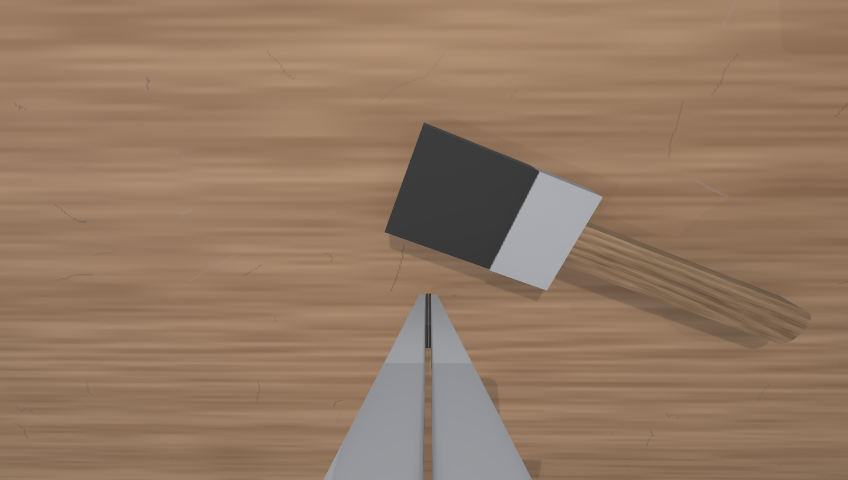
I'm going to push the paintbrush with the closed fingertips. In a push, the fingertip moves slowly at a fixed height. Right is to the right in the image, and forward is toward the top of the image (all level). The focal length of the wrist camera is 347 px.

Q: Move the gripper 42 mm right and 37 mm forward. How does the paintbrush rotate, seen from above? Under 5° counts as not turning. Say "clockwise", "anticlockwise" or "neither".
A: clockwise
